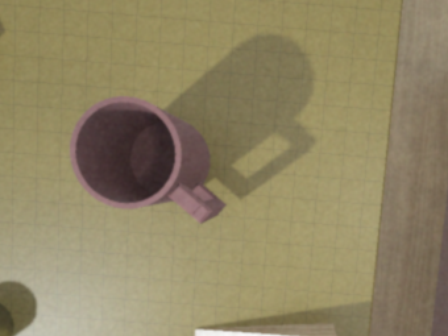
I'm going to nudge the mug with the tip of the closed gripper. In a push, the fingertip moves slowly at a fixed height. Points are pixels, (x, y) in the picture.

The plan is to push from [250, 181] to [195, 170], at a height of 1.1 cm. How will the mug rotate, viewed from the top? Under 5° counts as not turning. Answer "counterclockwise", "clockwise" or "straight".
straight
